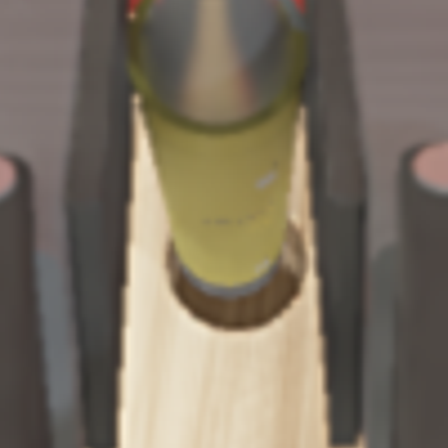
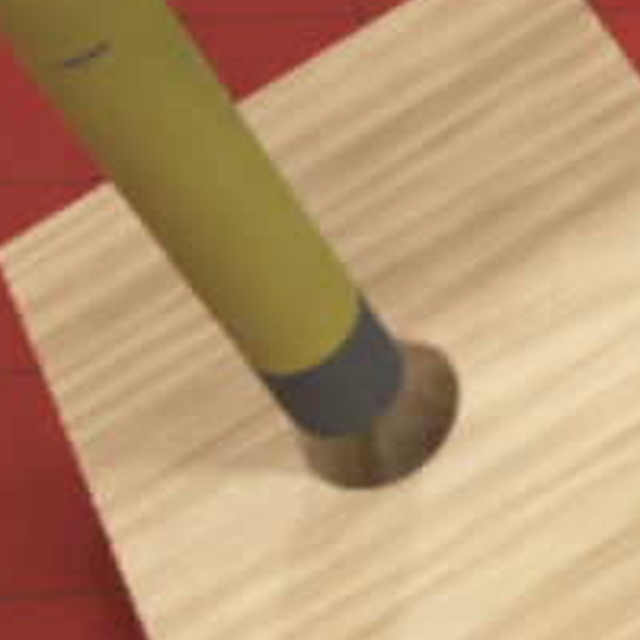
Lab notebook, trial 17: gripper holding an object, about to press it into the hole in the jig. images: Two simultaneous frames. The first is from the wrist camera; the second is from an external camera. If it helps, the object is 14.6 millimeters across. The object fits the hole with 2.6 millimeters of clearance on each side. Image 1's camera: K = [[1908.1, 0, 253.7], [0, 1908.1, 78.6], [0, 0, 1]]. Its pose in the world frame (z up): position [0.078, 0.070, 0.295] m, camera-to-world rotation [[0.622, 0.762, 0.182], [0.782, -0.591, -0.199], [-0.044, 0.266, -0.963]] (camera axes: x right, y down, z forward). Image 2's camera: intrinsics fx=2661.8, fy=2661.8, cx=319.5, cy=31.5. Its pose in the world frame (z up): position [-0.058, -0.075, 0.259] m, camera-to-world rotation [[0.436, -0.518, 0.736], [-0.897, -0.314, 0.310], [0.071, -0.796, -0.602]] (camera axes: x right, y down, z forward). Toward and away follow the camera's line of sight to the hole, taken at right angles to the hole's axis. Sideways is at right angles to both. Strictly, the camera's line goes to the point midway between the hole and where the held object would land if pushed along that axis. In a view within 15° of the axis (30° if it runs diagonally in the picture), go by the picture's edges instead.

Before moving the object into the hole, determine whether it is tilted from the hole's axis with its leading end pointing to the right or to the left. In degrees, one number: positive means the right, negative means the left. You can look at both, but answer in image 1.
0

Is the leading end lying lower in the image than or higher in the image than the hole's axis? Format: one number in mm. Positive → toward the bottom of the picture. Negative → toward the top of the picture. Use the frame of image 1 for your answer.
-1

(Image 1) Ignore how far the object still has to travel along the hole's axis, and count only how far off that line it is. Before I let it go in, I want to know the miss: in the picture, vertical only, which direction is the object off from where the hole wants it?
Up

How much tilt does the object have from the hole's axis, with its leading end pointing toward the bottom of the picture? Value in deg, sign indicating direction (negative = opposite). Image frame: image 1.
0

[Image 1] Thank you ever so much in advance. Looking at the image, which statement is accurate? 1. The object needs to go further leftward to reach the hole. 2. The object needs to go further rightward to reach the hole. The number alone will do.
2

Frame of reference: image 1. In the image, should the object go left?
No

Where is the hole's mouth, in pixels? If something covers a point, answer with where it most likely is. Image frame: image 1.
[236, 260]

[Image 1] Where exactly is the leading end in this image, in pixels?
[229, 245]

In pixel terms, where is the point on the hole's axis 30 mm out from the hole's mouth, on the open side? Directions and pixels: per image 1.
[235, 228]

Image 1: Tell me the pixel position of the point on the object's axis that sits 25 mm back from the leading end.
[227, 216]

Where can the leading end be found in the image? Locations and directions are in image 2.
[346, 386]

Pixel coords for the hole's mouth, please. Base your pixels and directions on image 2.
[376, 411]

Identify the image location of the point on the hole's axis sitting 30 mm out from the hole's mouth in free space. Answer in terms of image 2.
[271, 261]

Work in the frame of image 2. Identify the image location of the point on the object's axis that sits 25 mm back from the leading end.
[256, 259]

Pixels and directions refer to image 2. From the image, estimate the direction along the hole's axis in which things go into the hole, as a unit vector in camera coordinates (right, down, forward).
[0.39, 0.62, 0.68]

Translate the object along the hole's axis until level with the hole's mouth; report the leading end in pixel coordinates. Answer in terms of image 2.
[371, 421]

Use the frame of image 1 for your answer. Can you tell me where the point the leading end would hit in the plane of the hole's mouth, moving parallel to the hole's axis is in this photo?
[230, 252]
